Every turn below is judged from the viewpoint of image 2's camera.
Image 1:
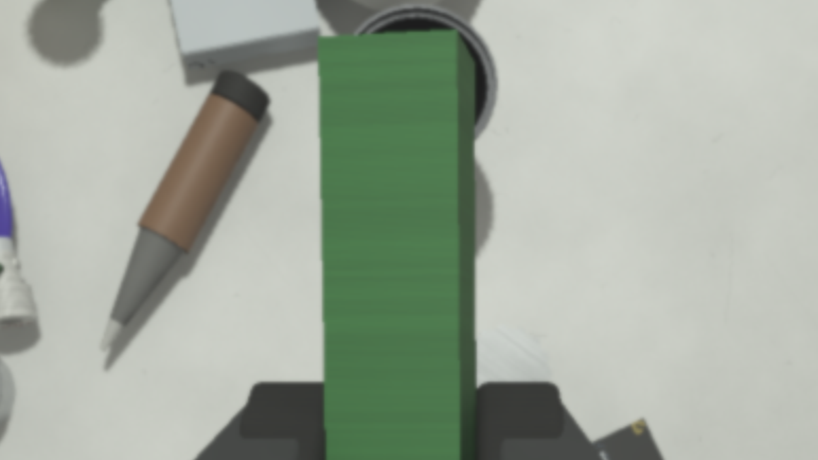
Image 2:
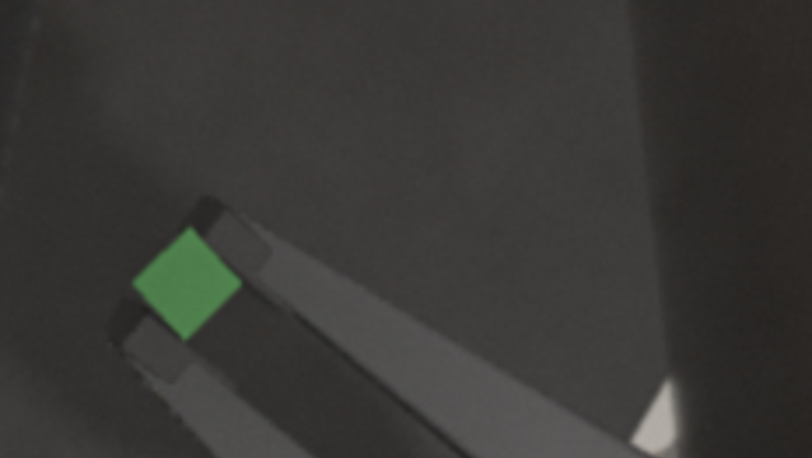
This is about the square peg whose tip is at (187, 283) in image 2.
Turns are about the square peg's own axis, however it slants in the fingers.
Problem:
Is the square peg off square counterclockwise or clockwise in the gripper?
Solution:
clockwise
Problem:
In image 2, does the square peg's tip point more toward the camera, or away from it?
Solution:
toward
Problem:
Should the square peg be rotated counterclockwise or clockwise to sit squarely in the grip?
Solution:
counterclockwise
